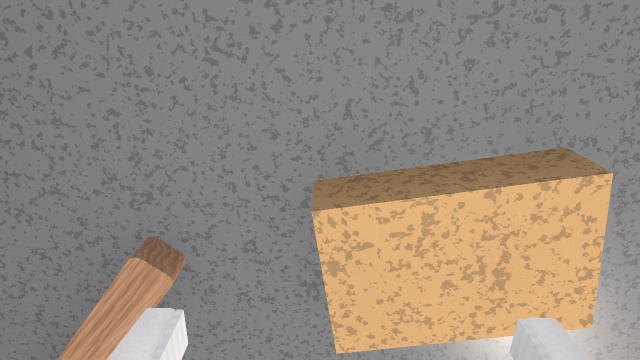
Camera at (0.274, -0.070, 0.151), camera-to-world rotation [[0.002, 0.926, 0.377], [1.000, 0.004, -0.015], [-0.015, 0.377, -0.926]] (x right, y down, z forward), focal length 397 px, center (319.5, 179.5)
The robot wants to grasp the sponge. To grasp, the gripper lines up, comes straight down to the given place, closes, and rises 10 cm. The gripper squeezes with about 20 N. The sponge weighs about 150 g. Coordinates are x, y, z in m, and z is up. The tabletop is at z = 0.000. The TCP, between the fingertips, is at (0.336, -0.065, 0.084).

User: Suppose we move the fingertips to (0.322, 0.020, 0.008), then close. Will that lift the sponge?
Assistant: No

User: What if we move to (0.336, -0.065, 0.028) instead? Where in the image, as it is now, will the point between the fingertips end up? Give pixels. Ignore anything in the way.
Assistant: (340, 213)

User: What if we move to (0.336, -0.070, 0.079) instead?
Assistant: (324, 313)
